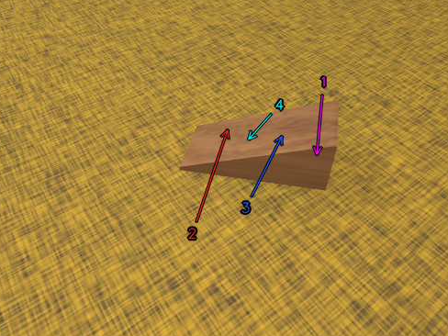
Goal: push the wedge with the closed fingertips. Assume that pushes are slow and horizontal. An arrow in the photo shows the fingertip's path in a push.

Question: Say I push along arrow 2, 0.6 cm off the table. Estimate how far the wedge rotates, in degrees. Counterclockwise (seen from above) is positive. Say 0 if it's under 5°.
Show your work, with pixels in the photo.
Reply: The push goes from (196, 221) to (227, 130).
In the photo, it goes mostly up.
The center of mass is at (277, 146). Projected to the push's height, it's at (276, 153).
The push's line passes left of the center of mass.
Pushing up, left of the center of mass, turns it clockwise.
Answer: -46
